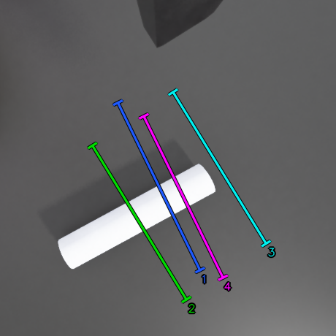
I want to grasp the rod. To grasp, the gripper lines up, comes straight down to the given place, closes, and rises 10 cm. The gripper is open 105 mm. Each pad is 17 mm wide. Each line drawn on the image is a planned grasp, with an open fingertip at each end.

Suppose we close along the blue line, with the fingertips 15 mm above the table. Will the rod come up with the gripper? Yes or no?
No
